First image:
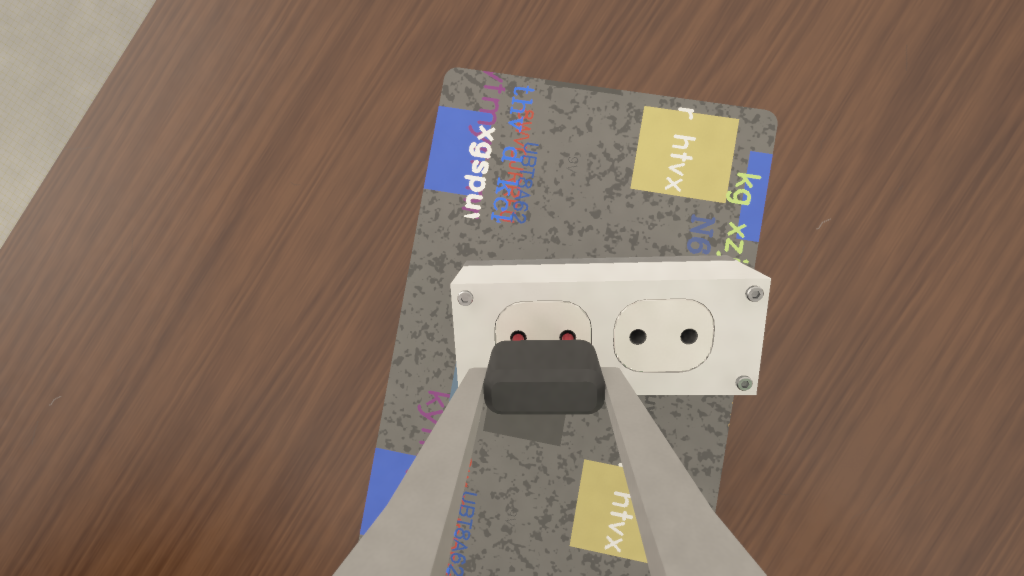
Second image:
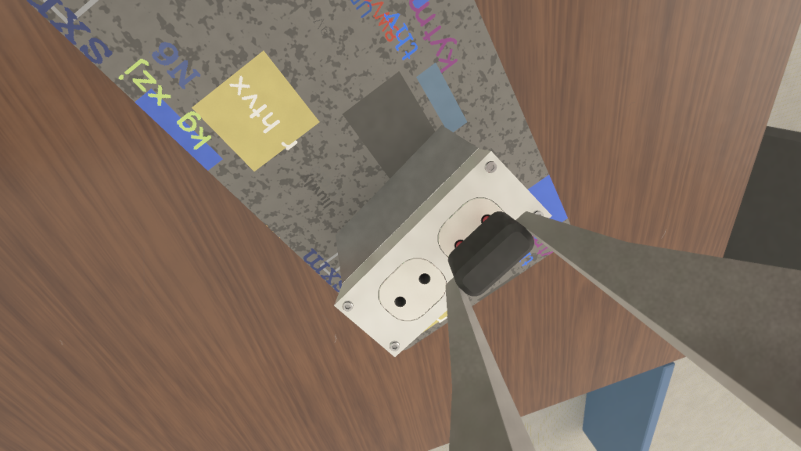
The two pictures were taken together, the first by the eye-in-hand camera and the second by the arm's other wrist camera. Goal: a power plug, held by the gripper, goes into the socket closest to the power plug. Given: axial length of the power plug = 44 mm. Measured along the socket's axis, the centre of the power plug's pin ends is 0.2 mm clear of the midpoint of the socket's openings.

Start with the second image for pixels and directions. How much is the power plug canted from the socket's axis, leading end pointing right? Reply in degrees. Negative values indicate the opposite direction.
0
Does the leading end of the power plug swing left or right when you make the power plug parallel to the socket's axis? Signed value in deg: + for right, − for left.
0
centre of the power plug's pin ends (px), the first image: (542, 338)
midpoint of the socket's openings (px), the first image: (542, 337)
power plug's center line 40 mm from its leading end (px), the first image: (543, 389)
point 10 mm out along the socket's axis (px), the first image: (543, 348)
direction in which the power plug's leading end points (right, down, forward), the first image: [0.06, -0.27, 0.96]
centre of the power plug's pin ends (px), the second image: (473, 232)
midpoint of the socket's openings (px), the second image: (473, 232)
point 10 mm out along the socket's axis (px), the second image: (477, 238)
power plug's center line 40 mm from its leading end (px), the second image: (493, 259)
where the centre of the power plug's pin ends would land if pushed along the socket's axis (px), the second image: (473, 232)
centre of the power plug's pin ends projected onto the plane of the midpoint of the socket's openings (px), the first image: (542, 338)
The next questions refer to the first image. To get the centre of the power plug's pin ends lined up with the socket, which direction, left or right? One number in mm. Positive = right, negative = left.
0.0
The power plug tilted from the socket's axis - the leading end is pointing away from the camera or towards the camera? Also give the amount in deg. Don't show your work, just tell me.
0 degrees
